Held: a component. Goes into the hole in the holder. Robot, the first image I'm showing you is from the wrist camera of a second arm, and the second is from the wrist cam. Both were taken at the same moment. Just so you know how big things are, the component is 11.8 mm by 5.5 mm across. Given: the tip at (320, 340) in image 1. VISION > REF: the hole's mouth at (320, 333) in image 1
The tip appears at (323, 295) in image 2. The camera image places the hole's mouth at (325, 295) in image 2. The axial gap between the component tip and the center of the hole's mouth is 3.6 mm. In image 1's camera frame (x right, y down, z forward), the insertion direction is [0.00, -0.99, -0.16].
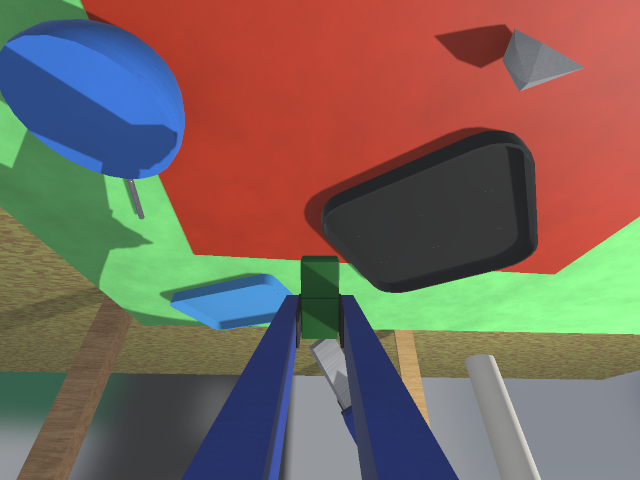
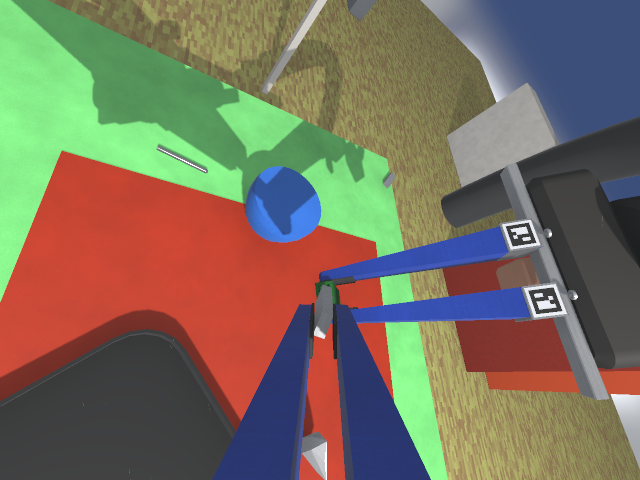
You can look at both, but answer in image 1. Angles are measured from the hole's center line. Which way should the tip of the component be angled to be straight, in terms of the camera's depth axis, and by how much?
Toward the camera, 6°
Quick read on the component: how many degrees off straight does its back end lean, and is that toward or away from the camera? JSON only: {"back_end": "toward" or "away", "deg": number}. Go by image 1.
{"back_end": "toward", "deg": 6}
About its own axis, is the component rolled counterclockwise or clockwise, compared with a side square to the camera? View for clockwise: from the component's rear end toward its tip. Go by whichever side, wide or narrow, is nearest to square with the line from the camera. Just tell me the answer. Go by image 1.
clockwise
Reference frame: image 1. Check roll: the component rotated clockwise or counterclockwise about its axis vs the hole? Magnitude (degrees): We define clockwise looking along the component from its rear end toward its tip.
30° clockwise
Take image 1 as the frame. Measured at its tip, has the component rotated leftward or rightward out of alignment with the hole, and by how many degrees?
Leftward, 29°
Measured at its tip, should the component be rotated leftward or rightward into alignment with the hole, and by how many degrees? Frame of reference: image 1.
Rightward, 29°
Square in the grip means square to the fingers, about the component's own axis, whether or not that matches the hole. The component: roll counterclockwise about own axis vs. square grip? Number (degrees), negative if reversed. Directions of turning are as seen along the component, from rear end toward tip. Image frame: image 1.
-20
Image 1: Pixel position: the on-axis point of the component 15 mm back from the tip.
(335, 367)
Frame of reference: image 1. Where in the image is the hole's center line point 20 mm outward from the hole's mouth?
(320, 372)
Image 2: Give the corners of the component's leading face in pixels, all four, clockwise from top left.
(322, 284), (331, 287), (324, 305), (315, 302)
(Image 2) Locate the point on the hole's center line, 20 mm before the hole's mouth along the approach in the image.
(319, 290)
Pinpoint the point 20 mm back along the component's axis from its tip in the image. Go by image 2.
(323, 308)
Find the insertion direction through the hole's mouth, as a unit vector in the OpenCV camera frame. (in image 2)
[0.17, 0.32, 0.93]
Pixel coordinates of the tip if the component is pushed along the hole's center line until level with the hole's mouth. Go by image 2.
(324, 296)
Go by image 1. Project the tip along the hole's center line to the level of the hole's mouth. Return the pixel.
(320, 333)
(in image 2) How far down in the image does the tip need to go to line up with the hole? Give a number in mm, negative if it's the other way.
-0.3
